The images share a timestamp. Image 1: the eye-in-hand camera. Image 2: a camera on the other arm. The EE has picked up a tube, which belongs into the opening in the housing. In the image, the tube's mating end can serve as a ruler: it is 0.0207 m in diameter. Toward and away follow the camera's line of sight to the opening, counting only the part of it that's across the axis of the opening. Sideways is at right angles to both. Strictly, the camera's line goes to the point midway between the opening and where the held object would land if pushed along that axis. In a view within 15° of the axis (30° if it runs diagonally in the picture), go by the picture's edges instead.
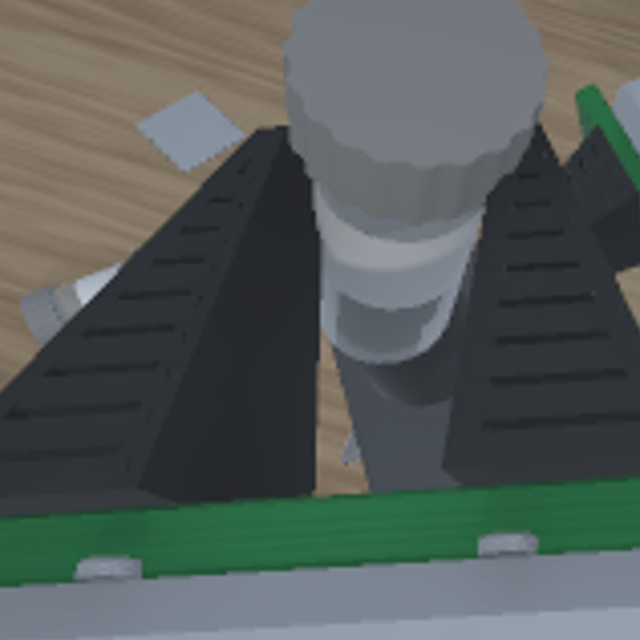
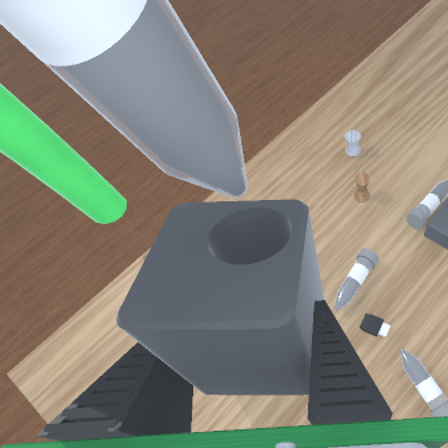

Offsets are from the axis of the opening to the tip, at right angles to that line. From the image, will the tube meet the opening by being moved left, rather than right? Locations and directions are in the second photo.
Yes
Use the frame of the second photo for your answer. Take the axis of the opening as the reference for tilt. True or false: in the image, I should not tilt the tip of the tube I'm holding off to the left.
False
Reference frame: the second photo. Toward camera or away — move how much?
5.8 mm toward the camera.
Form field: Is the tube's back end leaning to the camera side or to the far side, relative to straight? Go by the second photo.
The back end leans 16° to the camera side.
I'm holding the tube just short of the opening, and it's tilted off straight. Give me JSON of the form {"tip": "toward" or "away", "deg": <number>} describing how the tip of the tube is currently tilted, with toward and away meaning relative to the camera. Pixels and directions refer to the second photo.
{"tip": "away", "deg": 16}
